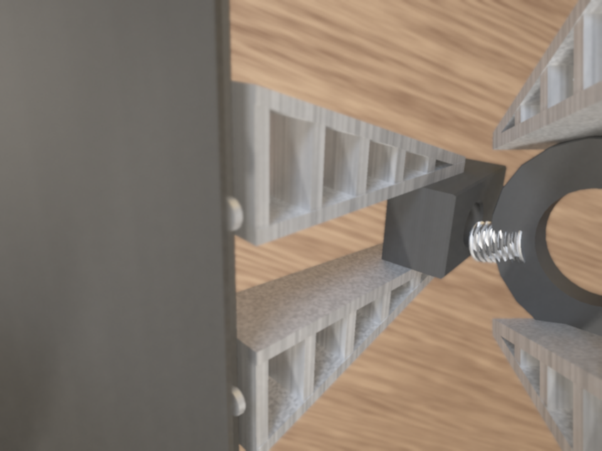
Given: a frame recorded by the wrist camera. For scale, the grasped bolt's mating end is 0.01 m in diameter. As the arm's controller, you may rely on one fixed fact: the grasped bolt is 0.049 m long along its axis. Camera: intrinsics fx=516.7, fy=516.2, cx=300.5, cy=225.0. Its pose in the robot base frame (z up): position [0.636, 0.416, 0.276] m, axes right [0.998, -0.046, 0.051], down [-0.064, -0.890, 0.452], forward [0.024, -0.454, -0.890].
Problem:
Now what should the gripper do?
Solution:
Tilt the grasped bolt's back end 13° toward the bottom of the picture and 13° further from the camera, pivoting on its tip. Move the grasped bolt 3.8 mm toward the top of the picture and 2.3 mm nearer to the camera. Then slide it straight in.
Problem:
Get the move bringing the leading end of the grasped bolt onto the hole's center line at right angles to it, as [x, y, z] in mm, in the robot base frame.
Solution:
[-0.1, 4.4, 0.1]
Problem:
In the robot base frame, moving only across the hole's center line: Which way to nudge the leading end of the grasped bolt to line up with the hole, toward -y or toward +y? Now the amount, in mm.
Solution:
+y, 4.4 mm
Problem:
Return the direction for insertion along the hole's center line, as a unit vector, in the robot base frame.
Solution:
[-0.75, 0.00, -0.67]
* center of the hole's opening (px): (473, 224)
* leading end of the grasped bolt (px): (478, 241)
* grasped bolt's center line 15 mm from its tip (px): (541, 243)
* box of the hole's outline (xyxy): [464, 202, 482, 244]
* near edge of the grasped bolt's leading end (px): (468, 240)
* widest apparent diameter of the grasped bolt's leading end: 40 px
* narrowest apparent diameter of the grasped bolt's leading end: 20 px
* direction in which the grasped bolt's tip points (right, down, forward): [-0.67, 0.00, 0.74]
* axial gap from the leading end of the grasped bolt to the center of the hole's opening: 1.6 mm
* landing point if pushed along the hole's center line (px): (472, 239)
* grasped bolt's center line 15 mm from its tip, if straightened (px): (543, 259)
